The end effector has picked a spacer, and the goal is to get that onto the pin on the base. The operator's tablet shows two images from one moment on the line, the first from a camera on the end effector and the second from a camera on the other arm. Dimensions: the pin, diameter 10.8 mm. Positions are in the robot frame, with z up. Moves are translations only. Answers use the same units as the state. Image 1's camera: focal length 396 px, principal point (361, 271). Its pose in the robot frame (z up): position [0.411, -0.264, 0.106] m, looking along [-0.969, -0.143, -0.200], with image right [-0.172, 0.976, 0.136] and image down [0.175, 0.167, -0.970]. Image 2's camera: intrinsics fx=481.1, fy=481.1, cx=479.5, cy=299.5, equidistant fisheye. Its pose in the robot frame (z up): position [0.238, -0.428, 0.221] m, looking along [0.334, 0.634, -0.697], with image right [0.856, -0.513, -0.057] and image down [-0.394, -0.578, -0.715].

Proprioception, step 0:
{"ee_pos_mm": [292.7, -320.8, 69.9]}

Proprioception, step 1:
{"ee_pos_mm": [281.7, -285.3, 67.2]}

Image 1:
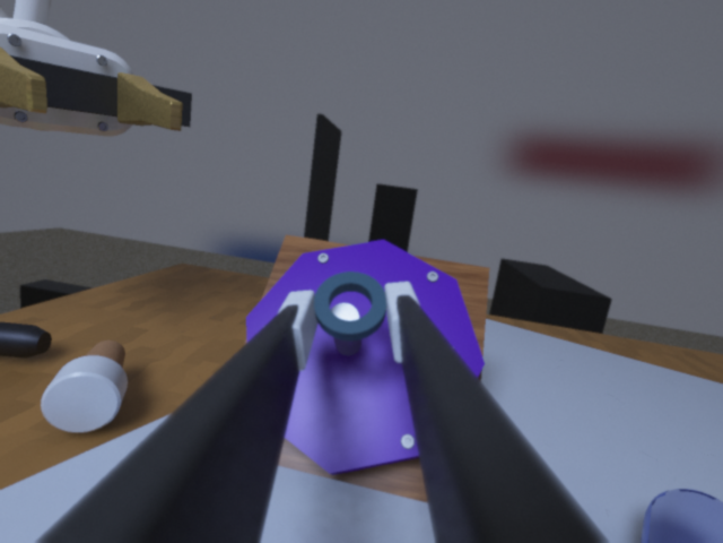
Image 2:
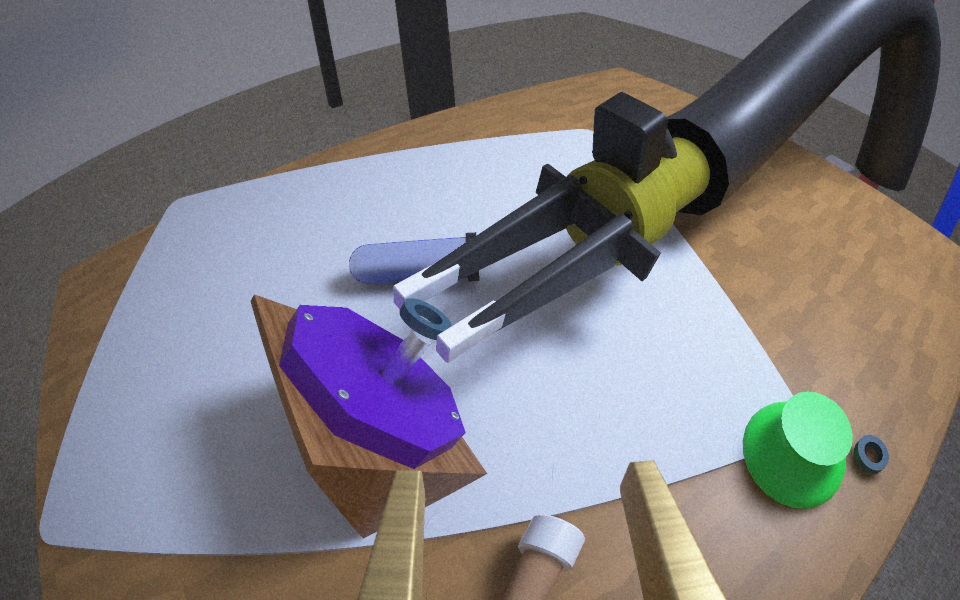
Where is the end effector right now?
[281.7, -285.3, 67.2]
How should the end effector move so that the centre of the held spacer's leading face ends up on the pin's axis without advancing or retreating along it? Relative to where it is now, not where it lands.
[1.0, -2.7, -1.2]
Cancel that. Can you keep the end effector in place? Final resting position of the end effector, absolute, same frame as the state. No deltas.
[281.7, -285.3, 67.2]
